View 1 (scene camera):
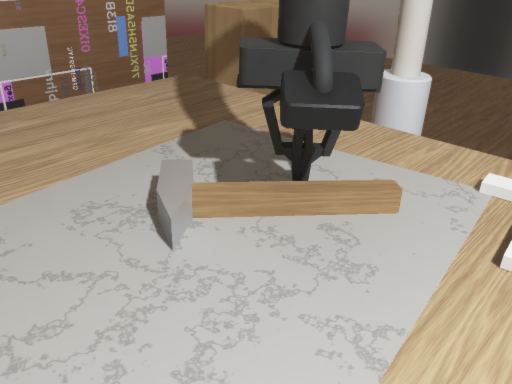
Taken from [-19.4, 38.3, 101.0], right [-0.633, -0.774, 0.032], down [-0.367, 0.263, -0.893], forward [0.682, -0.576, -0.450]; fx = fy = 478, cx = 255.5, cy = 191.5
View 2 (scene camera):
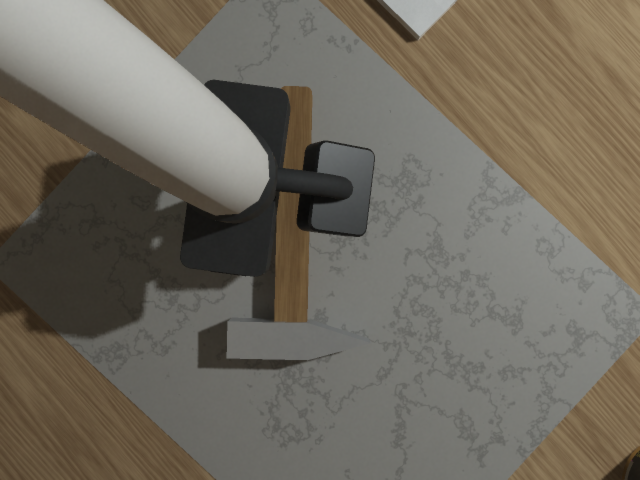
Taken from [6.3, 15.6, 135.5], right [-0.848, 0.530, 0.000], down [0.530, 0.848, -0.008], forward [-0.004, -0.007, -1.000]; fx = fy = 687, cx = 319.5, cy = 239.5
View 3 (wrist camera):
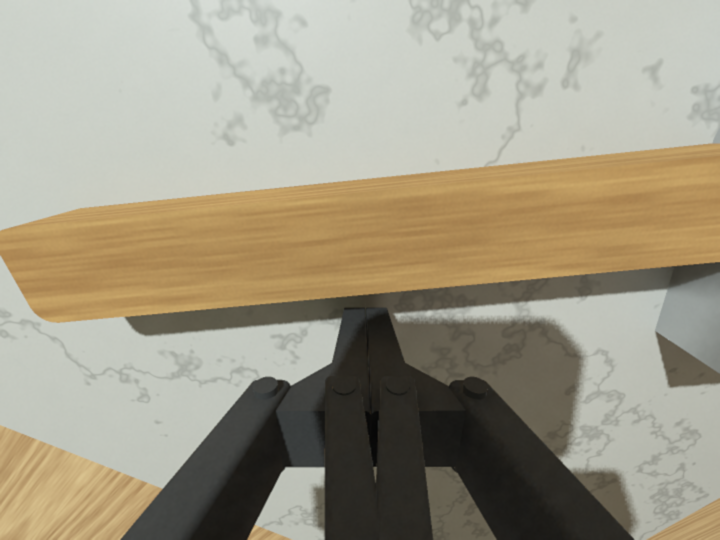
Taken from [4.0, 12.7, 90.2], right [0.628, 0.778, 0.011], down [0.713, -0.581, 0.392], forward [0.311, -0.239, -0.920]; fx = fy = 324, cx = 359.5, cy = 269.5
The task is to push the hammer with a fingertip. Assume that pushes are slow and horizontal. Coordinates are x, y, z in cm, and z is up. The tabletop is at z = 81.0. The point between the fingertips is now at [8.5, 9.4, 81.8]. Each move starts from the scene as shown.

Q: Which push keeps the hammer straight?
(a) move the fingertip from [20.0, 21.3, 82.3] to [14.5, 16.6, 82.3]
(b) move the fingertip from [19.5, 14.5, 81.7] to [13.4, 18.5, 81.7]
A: (b)

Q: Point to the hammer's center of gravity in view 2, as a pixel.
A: [286, 325]

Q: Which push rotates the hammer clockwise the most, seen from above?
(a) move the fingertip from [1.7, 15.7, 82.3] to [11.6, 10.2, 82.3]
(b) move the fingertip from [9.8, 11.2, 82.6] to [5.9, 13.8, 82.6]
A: (b)

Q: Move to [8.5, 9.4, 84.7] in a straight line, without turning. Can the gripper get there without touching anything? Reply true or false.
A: true

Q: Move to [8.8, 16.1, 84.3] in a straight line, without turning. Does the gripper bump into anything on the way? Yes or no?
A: Yes

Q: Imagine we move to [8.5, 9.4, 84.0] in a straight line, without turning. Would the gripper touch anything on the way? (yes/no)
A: no
